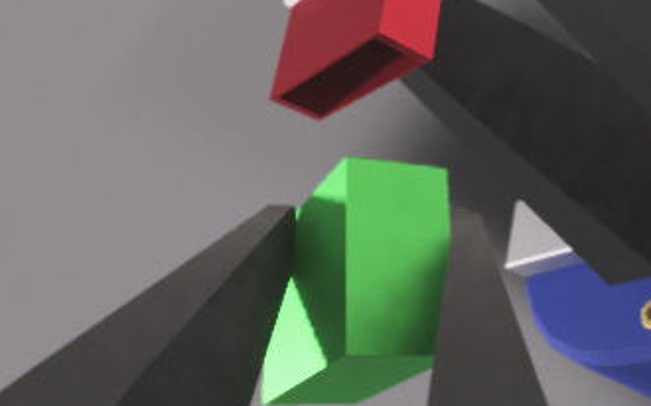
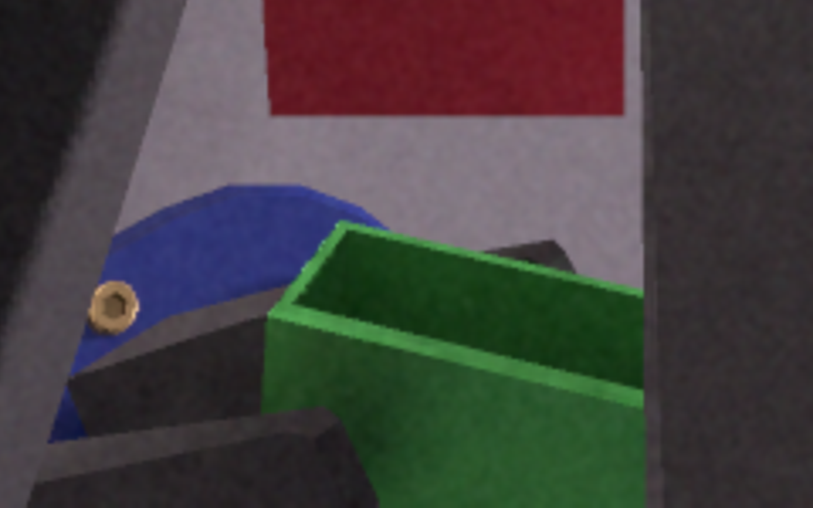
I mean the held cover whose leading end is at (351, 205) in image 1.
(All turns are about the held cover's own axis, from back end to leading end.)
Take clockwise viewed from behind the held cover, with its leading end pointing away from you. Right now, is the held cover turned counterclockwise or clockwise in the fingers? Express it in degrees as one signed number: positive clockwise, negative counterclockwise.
27
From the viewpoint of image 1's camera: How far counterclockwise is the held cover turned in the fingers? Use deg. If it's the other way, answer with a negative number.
-27
